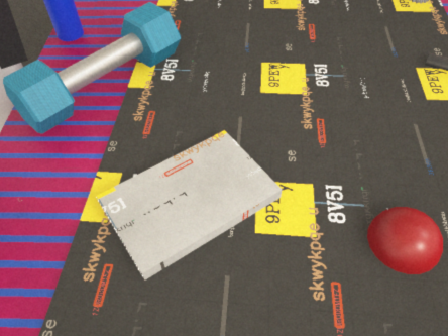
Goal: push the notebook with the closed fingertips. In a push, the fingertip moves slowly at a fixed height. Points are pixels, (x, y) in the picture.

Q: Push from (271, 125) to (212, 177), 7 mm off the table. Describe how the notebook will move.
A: It slides along with almost no turn.
